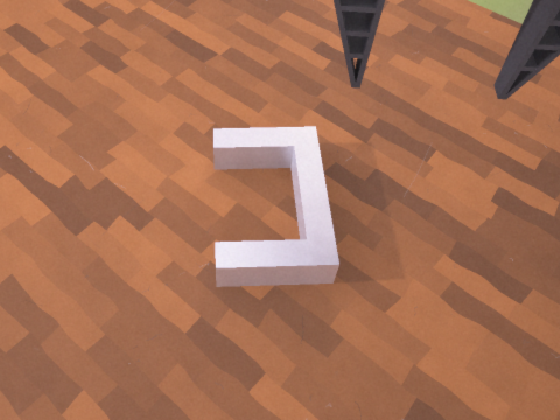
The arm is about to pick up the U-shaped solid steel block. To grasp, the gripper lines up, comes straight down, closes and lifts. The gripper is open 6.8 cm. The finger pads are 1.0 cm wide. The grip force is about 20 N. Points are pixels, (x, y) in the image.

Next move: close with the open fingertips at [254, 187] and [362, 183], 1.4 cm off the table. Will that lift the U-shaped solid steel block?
Yes
